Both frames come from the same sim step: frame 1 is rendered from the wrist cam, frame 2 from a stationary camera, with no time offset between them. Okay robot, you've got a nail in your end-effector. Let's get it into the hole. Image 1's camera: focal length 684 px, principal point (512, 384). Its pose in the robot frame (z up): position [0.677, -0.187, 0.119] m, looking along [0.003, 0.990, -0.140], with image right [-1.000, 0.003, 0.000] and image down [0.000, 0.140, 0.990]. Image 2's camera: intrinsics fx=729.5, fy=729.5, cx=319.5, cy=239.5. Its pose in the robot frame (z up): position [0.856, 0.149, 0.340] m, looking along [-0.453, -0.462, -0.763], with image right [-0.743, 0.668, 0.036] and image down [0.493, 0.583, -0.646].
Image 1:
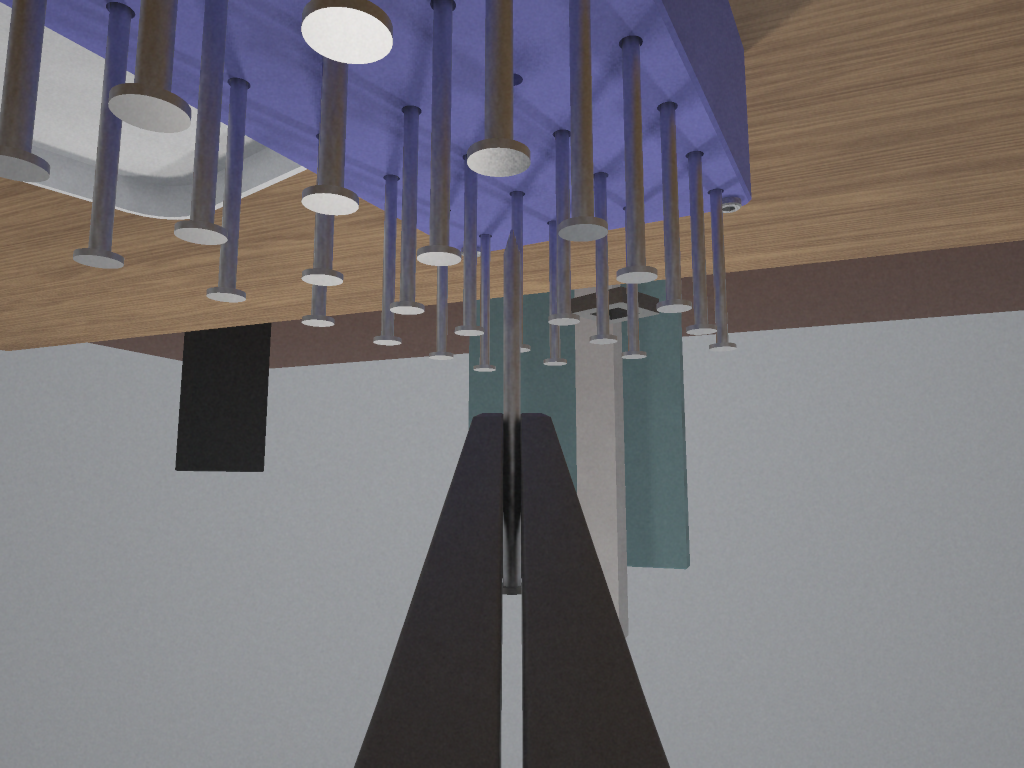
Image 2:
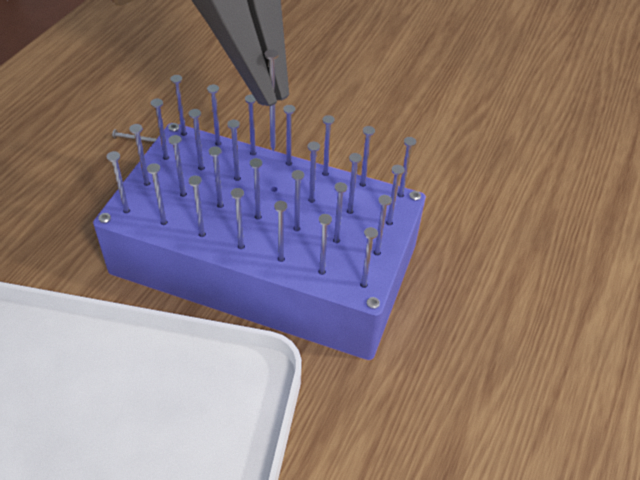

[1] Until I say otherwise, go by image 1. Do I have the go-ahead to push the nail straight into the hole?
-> Yes. It's lined up and straight, so push it straight in.
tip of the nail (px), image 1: (511, 229)
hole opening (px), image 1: (511, 79)
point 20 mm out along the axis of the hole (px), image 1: (511, 184)
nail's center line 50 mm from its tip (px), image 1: (511, 520)
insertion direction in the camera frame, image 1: [0.00, -0.99, 0.14]
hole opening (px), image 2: (274, 189)
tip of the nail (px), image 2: (273, 151)
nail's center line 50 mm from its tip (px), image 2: (271, 73)
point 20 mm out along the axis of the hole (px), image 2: (273, 163)
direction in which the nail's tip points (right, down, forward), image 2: [-0.04, 0.65, 0.76]
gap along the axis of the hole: 29 mm
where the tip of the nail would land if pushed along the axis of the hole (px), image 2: (273, 189)
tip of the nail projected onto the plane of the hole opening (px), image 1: (512, 78)
